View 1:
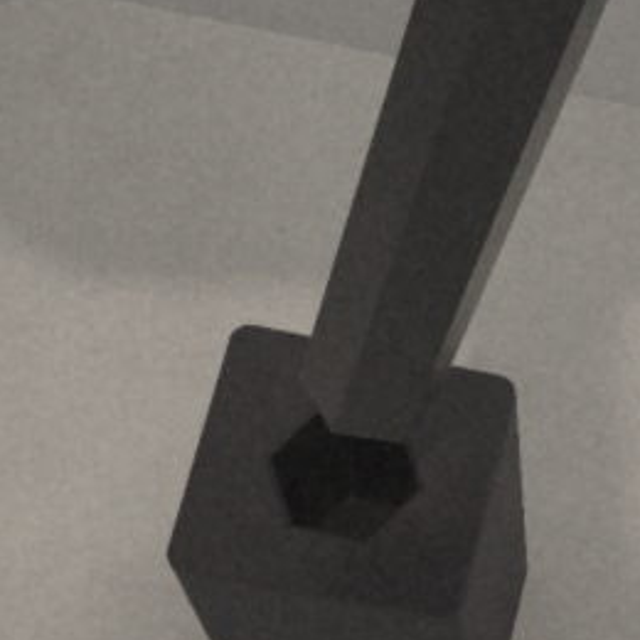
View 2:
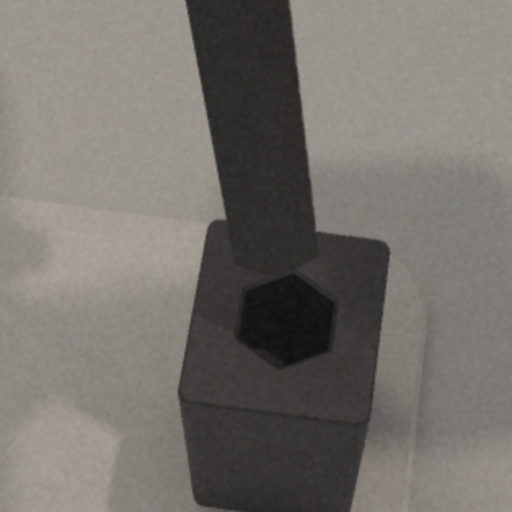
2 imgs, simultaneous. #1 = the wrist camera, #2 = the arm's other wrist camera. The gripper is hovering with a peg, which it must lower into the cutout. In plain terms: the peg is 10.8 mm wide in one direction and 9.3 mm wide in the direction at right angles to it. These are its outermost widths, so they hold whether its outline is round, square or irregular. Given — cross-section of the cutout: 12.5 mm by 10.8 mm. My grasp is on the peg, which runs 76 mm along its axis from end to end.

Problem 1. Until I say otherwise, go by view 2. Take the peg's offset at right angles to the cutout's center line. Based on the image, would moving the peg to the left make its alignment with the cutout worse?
Yes
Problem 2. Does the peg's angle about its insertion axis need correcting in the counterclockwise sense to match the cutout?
No.
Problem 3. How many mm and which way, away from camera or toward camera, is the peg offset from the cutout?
3 mm away from the camera.
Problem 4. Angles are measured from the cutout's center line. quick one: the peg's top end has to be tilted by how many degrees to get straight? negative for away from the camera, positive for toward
+15°
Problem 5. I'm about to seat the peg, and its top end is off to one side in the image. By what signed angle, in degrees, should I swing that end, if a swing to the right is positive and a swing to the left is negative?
7°
